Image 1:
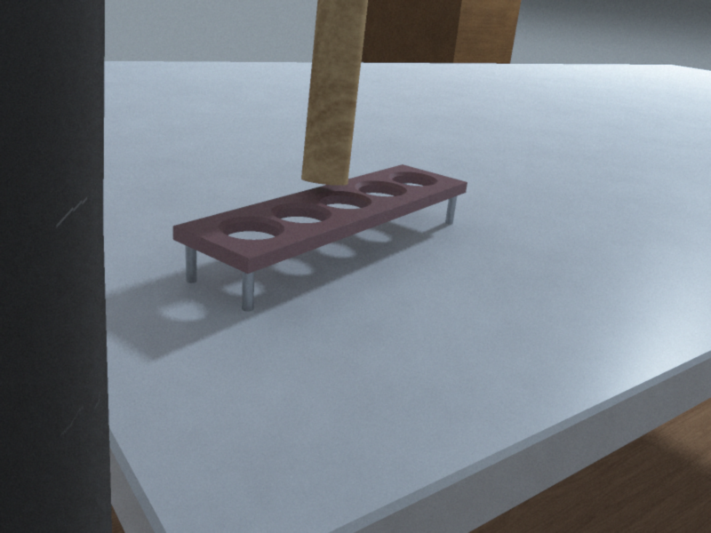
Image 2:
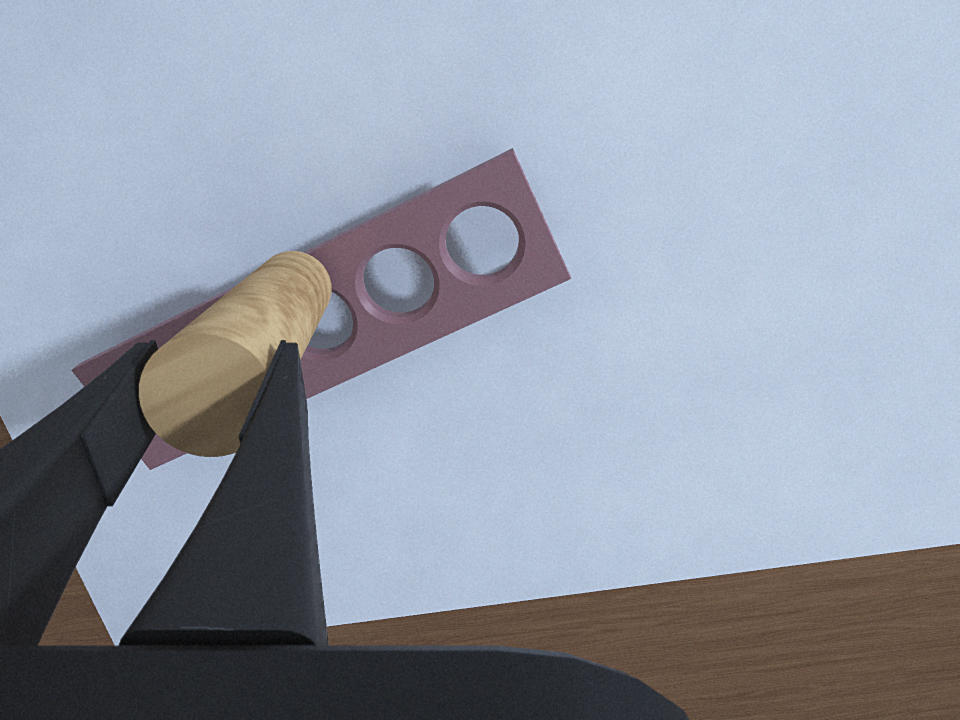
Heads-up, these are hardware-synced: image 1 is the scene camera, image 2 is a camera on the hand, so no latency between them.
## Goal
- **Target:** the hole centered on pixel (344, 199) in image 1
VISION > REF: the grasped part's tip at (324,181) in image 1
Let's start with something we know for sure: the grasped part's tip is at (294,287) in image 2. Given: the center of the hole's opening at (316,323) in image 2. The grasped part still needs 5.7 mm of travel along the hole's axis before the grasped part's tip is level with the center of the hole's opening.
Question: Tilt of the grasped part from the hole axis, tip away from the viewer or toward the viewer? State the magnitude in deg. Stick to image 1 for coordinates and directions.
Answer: toward, 9°
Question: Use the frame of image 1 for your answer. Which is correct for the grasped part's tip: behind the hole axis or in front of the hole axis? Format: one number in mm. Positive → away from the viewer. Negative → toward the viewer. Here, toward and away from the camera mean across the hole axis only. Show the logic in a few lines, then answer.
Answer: Image 1: tip at (324,181), hole at (344,199)
Image 2: tip at (294,287), hole at (316,323)
Let g be the gap along the axis, d the offset away from image 1's camera, and s the offset to the right in image 1
s ≈ -11.2 mm
In image 1 it looks 8.9 mm out along the axis: 0.95 g + 0.31 d + 0.01 s = 8.9
In image 2 it looks -7.1 mm out along the axis: 0.41 g - 0.9 d - 0.11 s = -7.1
Solving: g = 5.6 mm, d = 11.8 mm
=> 11.8
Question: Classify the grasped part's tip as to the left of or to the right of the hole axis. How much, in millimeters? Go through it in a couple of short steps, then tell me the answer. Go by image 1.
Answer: Tip at (324,181), hole at (344,199)
Gap along the axis ≈ 5.7 mm
Pushed straight in, it lands at (323,191)
Its miss has a component of 20.7 px to the left
Scale that way ≈ 1.85 px/mm
Offset = 20.7 / 1.85 = 11.2 mm
=> left, 11.2 mm
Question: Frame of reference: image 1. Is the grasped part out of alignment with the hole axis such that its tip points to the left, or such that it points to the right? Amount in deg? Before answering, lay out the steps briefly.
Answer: Tip at (324,181)
50 mm back along its center line: (334,86)
If it were straight, that would be at (330,87)
The difference has a component of 3.0 px to the right
At about 1.93 px/mm, that's 3.0 / 1.93 = 1.6 mm
Its tail end leans asin(1.6 / 50) = 2° that way, so its tip points to the left
=> left, 2°
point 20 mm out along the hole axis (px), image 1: (346,162)
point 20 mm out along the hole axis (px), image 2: (304,344)
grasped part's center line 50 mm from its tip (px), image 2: (267,320)
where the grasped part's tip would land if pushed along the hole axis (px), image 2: (298,282)
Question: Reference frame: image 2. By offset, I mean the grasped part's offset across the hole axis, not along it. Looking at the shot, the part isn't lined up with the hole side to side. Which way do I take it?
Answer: Right
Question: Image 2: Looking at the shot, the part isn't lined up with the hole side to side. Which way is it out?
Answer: Left
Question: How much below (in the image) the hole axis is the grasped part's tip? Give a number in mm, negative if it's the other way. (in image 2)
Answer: -15.4
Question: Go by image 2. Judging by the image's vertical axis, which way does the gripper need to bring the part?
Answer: Down
